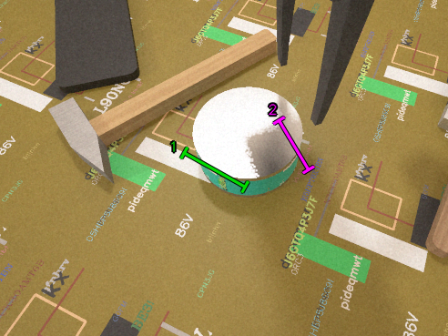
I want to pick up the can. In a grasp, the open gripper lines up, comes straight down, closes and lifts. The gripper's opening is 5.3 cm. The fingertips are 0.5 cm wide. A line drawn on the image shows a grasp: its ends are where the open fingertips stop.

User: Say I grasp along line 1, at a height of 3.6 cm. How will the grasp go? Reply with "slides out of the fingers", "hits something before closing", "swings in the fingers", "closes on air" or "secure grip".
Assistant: closes on air
